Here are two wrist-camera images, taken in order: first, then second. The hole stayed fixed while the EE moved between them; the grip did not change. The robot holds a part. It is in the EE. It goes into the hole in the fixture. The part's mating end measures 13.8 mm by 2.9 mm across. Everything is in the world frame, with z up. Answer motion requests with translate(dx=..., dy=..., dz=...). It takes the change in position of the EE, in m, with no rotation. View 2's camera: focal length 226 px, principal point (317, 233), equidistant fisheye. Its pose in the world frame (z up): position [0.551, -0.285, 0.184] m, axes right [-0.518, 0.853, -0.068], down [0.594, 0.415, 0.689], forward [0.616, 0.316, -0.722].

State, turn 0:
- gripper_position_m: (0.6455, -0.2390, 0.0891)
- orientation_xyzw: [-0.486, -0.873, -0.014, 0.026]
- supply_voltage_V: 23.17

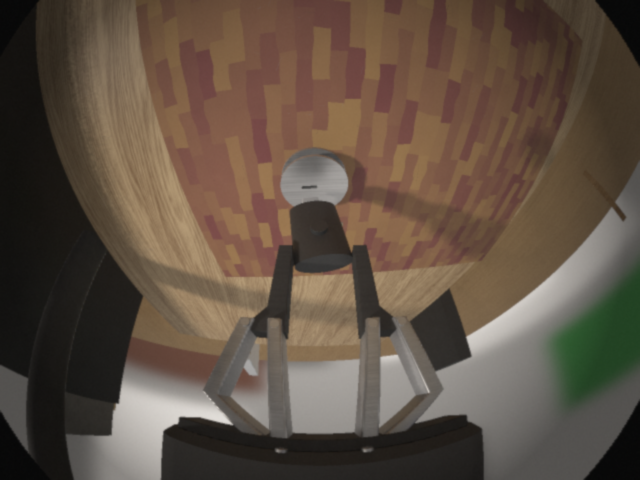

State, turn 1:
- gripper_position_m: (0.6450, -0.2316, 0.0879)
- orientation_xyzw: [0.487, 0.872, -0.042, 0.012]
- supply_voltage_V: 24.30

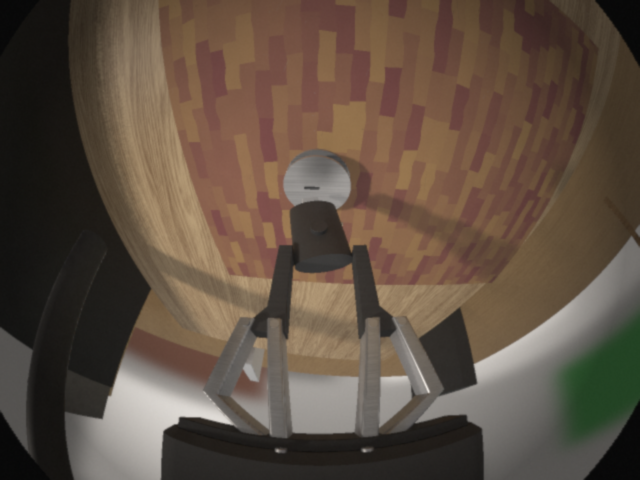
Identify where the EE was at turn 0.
(0.6455, -0.2390, 0.0891)
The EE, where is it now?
(0.6450, -0.2316, 0.0879)
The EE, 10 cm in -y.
translate(dx=0.0000, dy=-0.1000, dz=0.0000)
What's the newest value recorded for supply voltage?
24.30 V
